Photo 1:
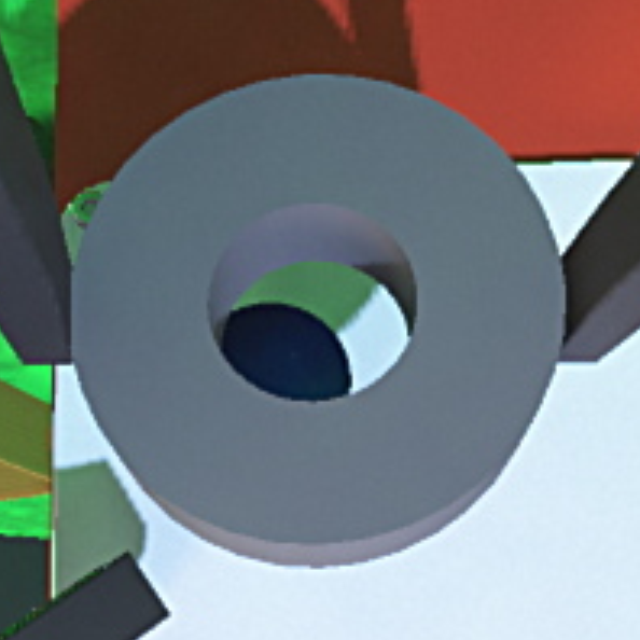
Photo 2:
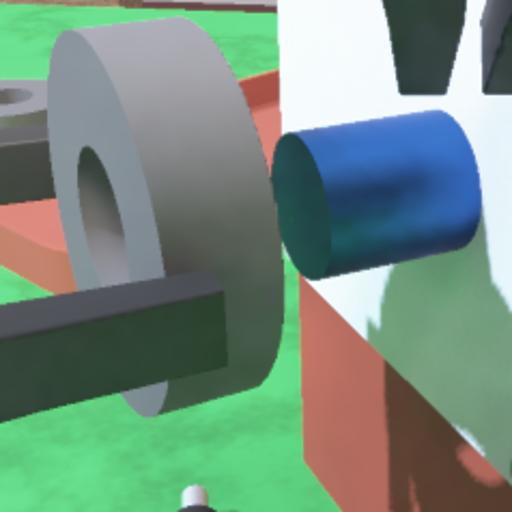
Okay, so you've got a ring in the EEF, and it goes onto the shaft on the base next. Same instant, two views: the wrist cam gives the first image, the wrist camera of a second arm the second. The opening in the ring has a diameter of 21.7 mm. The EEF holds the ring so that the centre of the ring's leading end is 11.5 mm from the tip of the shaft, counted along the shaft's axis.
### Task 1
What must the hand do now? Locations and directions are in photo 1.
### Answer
Swing the ring's tail end 2 degrees right, pivoting on its leading end. Move the ring 5 mm left. Then slide it straight on.
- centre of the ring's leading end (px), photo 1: (314, 349)
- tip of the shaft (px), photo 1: (268, 380)
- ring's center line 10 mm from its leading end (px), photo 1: (312, 317)
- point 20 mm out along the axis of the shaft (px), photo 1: (265, 322)
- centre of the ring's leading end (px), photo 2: (206, 206)
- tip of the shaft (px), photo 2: (299, 207)
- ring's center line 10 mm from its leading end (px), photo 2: (136, 221)
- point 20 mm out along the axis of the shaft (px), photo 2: (158, 233)
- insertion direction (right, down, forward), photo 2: [0.89, -0.19, 0.41]
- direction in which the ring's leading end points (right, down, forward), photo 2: [0.87, -0.21, 0.44]
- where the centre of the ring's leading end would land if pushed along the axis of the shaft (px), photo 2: (284, 192)
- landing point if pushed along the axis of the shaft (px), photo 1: (312, 380)
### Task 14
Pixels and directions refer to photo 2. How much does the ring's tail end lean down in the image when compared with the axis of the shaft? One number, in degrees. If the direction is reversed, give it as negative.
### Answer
+1
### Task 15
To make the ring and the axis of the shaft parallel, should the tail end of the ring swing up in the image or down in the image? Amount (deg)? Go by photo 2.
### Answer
1 degree up
